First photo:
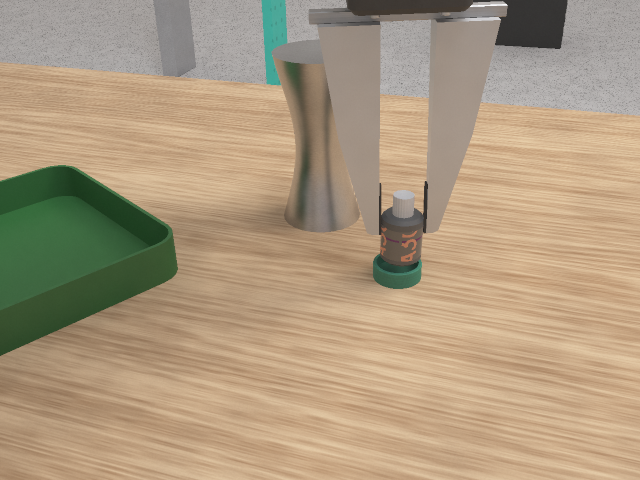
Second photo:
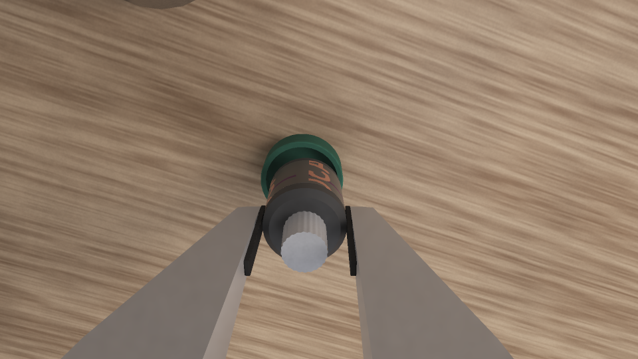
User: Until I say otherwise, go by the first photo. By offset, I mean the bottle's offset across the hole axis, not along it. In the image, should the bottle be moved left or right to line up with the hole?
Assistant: Left
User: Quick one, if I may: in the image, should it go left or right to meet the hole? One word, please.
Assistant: left
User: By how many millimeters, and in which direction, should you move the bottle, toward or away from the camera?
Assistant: 1.2 mm away from the camera
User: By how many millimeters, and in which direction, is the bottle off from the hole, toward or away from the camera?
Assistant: 1.2 mm toward the camera
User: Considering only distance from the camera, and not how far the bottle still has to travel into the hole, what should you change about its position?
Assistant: Move it farther from the camera
